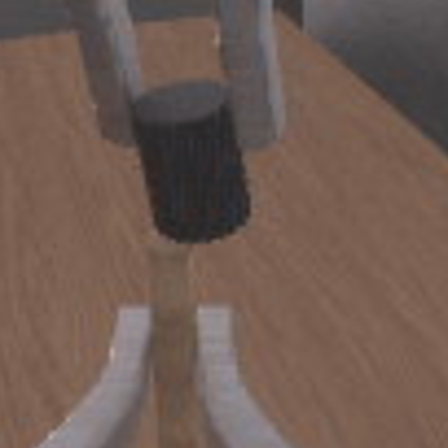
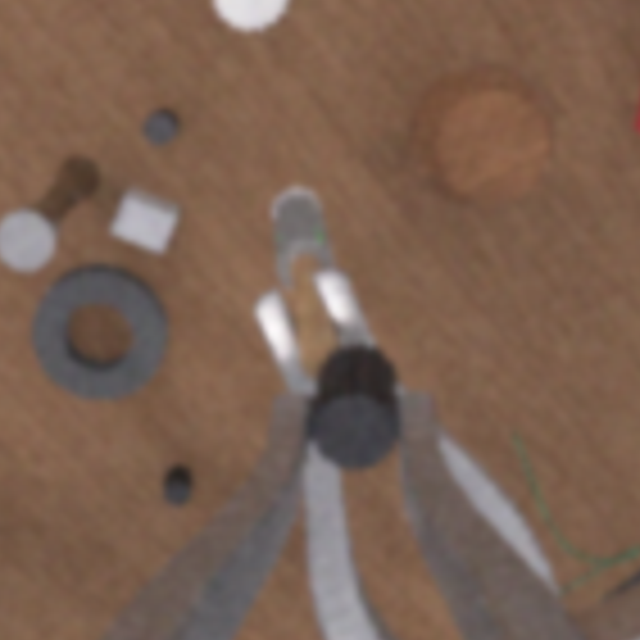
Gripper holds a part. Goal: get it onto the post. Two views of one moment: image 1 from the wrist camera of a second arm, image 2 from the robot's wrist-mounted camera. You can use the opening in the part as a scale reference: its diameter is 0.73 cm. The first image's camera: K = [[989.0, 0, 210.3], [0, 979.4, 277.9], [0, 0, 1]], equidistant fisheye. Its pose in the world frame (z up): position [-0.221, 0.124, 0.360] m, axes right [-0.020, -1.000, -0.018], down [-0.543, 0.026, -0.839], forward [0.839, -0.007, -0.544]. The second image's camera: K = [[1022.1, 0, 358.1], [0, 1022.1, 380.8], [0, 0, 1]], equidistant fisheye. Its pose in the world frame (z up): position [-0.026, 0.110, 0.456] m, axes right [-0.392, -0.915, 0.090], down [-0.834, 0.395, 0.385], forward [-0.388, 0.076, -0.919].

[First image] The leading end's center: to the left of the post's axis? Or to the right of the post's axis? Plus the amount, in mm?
Right, 5 mm

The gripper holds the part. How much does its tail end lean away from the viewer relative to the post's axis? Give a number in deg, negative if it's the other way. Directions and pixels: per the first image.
-2

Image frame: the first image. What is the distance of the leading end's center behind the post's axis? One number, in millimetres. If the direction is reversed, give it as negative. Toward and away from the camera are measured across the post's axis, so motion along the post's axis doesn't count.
-3
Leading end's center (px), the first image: (203, 217)
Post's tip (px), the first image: (168, 239)
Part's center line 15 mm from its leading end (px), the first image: (186, 126)
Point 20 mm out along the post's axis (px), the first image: (162, 119)
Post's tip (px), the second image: (319, 362)
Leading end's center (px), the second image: (357, 378)
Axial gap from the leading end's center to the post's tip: 6 mm
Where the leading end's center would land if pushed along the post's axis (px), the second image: (354, 366)
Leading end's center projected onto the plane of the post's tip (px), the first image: (204, 250)
